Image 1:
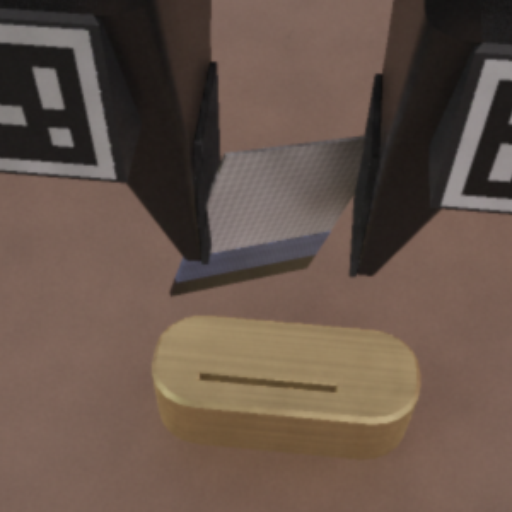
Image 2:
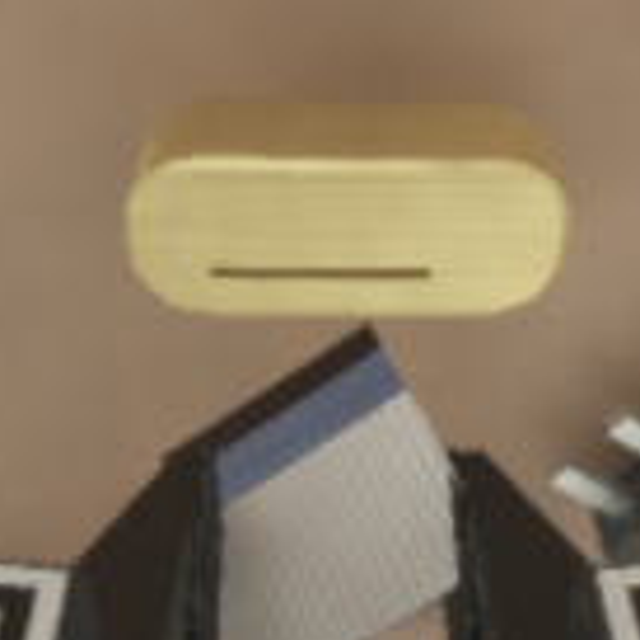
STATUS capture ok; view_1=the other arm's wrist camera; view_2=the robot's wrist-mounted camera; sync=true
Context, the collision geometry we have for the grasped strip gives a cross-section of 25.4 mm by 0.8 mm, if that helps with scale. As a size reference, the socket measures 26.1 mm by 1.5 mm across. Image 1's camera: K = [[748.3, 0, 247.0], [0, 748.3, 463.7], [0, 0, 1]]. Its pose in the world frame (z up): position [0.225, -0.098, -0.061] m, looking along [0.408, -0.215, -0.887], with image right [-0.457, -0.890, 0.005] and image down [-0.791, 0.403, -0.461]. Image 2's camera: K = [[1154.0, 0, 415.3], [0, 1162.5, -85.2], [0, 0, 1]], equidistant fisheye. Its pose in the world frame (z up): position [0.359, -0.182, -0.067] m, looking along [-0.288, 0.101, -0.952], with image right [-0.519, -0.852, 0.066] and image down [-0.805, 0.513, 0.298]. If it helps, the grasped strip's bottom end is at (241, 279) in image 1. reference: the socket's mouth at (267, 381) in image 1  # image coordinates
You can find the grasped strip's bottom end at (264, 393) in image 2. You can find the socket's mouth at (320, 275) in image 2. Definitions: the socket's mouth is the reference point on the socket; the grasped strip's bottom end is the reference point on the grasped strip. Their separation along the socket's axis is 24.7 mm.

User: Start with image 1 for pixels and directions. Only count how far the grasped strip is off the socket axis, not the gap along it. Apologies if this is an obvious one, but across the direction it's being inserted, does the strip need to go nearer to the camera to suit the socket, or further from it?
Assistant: nearer
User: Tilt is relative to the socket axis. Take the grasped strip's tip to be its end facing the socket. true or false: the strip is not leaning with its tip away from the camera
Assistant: false
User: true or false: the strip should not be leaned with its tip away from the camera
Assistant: true
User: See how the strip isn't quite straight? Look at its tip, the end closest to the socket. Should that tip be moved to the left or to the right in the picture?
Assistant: Right
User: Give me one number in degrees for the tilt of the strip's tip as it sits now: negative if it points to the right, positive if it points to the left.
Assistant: +18°
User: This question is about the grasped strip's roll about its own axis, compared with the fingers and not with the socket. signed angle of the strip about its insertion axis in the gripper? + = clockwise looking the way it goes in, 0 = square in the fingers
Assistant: -31°
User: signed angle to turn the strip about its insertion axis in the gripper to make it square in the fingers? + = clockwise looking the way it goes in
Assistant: +31°
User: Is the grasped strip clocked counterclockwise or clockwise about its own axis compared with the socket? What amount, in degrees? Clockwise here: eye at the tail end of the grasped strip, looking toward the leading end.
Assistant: Counterclockwise, 31 deg
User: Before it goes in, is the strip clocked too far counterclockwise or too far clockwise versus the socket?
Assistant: counterclockwise
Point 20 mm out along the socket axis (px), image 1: (271, 314)
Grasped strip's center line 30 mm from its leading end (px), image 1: (311, 146)
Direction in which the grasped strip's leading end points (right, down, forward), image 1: [-0.31, 0.35, 0.89]
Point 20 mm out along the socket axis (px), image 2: (319, 385)
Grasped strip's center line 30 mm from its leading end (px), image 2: (369, 633)
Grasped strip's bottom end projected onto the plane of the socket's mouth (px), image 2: (274, 255)
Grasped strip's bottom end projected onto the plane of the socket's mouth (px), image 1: (241, 367)
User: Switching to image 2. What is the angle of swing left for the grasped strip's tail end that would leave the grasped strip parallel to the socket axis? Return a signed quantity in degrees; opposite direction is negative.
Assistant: 18
